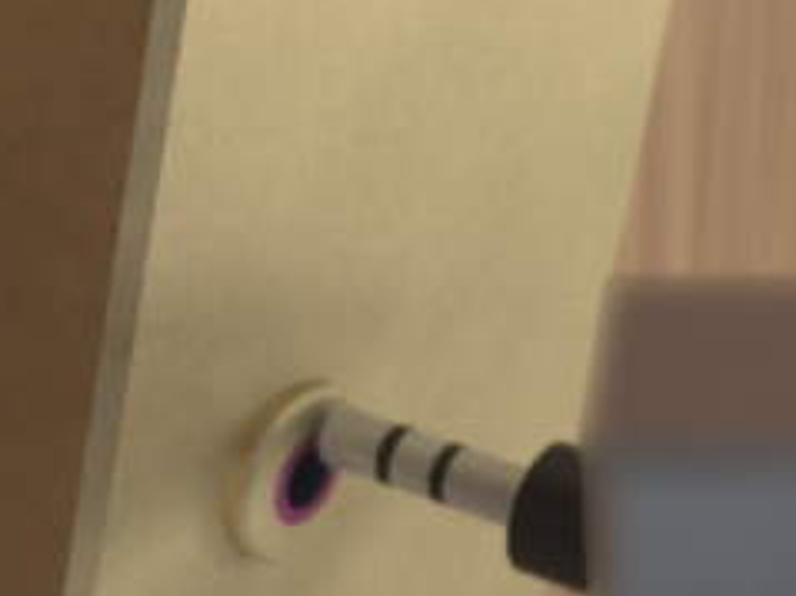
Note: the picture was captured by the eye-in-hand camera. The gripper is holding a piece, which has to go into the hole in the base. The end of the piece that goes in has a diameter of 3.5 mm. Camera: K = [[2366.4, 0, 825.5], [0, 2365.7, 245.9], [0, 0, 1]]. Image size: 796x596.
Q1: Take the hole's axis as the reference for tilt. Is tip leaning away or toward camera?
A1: toward

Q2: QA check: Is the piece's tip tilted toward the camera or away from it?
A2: The tip is tilted 2° toward the camera.

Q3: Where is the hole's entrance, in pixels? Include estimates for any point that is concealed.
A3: (307, 478)

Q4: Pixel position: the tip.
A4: (330, 432)

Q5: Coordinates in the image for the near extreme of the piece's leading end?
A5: (320, 427)

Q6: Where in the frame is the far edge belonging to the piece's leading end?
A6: (339, 436)

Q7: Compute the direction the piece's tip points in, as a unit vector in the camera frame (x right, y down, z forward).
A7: [-0.90, -0.26, 0.34]

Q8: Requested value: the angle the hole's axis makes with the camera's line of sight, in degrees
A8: 58 deg

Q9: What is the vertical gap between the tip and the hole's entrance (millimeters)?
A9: 0.2 mm

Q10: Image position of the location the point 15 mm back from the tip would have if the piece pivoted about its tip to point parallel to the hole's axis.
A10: (546, 528)

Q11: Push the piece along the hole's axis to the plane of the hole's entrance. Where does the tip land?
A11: (326, 430)
